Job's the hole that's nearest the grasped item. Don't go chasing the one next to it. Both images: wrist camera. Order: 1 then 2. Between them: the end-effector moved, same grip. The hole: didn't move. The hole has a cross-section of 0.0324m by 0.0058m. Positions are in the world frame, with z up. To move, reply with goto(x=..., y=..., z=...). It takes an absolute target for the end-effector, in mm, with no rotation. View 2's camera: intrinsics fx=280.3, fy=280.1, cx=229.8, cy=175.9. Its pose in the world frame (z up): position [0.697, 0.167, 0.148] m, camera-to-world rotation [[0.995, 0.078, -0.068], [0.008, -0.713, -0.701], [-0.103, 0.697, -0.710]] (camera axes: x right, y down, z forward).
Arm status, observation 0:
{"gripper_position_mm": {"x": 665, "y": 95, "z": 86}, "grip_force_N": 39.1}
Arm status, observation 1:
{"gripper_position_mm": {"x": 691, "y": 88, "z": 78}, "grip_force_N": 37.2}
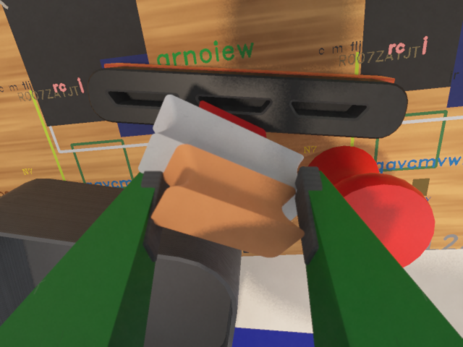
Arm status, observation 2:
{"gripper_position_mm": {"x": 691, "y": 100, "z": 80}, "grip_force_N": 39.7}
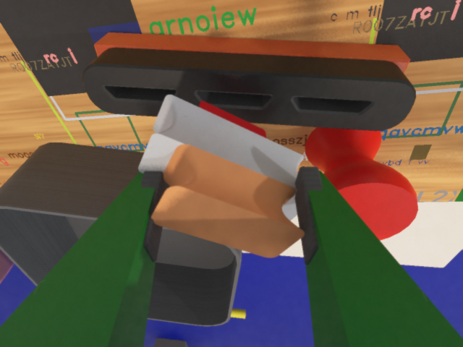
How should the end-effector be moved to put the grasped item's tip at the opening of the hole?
goto(x=691, y=105, z=72)

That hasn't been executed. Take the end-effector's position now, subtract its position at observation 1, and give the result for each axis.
{"x": 0, "y": 12, "z": 2}

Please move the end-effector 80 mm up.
goto(x=691, y=100, z=160)
